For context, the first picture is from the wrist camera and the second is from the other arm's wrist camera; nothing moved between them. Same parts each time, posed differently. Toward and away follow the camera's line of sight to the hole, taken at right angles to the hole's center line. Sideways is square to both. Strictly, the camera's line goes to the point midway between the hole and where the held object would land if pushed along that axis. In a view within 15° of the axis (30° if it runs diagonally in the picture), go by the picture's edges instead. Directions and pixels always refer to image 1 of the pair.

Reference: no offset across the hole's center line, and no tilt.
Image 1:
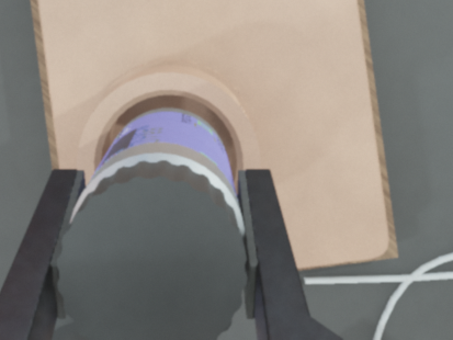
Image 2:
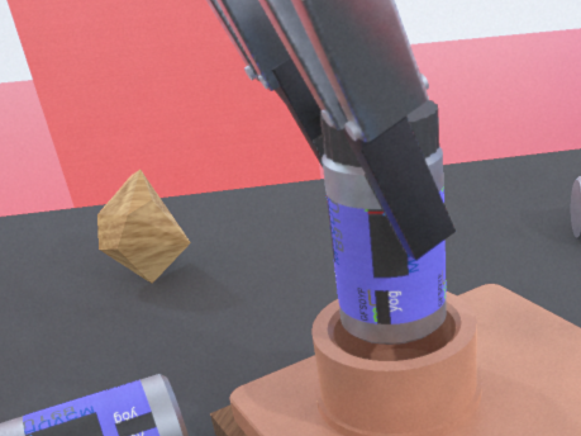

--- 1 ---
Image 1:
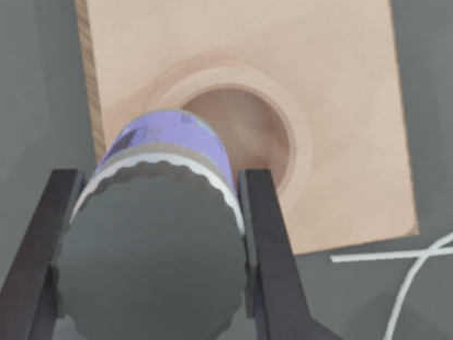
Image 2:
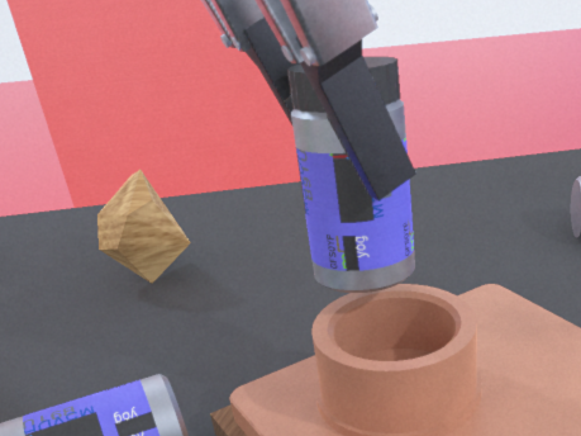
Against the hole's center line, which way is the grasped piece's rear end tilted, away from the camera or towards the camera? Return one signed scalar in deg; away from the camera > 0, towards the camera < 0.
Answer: -3

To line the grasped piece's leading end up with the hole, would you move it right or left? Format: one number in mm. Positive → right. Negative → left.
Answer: 20

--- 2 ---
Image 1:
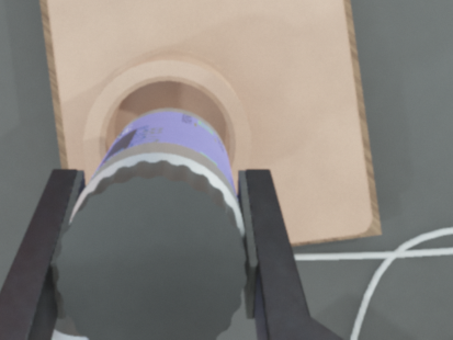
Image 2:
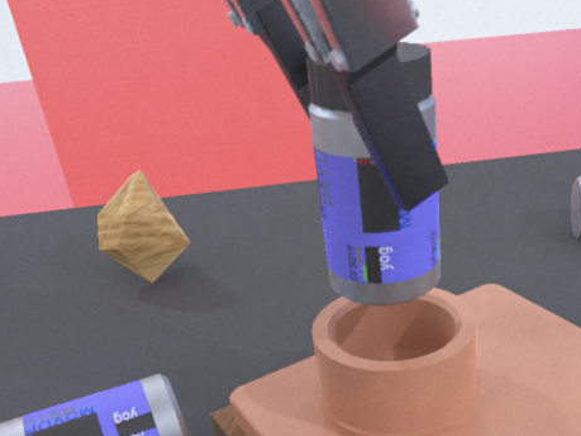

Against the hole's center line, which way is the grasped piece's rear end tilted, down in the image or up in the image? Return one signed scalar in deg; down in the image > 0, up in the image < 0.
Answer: 0

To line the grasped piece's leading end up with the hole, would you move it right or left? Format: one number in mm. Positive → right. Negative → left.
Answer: -1

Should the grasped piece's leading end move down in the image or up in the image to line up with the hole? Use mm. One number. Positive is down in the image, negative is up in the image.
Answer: -3

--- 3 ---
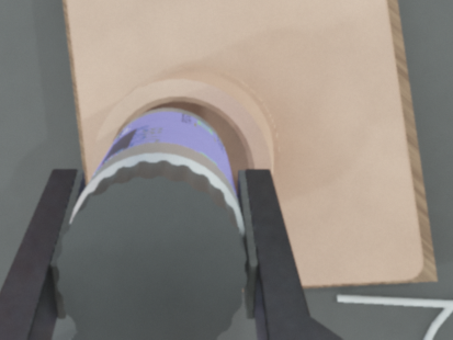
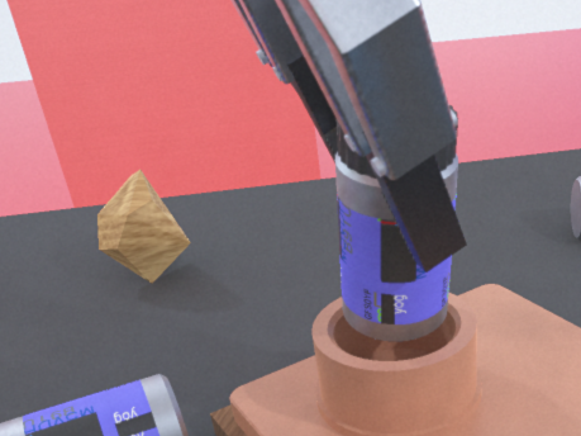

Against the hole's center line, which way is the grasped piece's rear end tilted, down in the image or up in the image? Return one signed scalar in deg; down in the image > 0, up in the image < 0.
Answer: 0

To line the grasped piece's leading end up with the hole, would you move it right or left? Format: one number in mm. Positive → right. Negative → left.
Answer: 3

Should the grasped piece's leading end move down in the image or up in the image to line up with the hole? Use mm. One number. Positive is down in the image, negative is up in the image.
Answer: 2

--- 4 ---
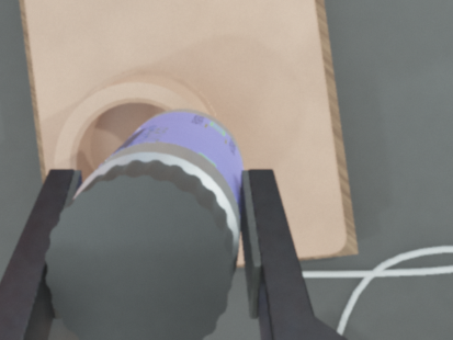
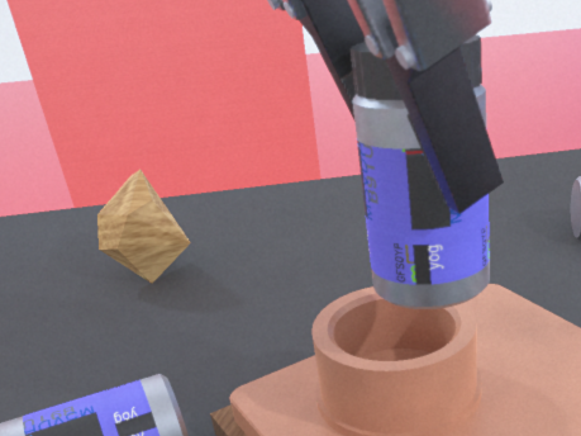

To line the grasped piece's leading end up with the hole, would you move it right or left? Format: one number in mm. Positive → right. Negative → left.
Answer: -16

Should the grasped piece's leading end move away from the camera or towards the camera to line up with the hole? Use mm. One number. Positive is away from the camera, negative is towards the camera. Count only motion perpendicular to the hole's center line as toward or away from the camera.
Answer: 12
